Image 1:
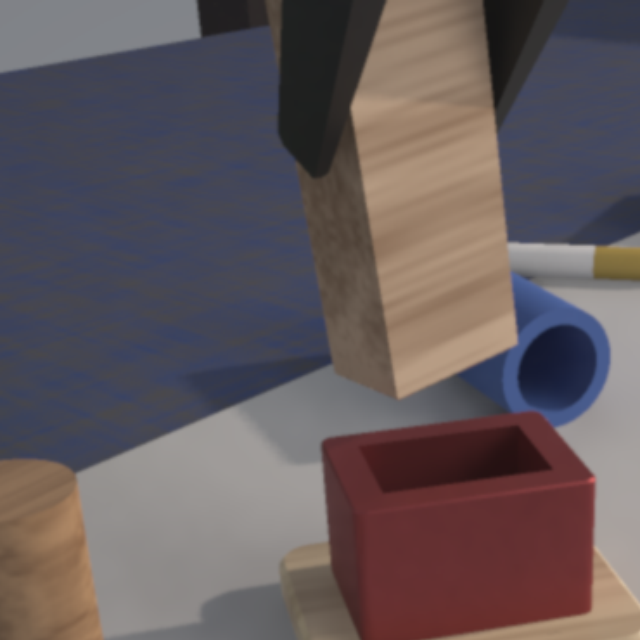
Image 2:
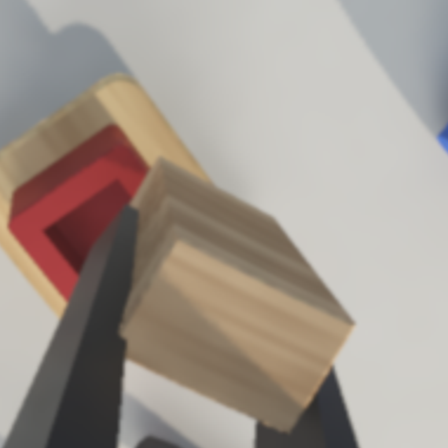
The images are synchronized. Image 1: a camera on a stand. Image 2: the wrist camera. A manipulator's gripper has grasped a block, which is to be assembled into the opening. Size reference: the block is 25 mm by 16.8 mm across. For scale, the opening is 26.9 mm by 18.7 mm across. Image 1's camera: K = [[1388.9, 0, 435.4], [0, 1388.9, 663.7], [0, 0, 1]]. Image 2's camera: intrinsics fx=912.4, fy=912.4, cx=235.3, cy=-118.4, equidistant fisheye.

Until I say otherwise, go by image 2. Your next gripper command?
Swing the block's tail end 3 deg right and 6 deg away from the camera, pivoting on its tip. Turn it 25 deg clockwise, as seen from its tail end. Move the block 16.0 mm left and 4.3 mm away from the camera. Then push it straight in.
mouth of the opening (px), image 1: (453, 457)
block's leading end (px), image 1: (426, 360)
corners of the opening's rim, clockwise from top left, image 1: (357, 446), (517, 424), (553, 469), (382, 493)
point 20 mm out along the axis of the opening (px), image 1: (450, 333)
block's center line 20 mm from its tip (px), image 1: (409, 240)
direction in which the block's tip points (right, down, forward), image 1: [0.13, 0.81, 0.58]
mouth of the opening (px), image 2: (119, 255)
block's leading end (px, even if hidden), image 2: (194, 223)
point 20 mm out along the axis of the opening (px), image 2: (128, 290)
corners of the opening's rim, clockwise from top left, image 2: (41, 230), (117, 178), (195, 278), (122, 329)
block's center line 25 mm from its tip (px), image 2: (205, 256)
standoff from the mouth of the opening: 10.1 mm
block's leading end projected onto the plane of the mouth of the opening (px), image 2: (186, 209)
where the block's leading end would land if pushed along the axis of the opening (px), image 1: (428, 419)
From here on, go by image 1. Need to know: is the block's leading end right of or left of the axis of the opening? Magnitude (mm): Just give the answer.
3.8 mm left
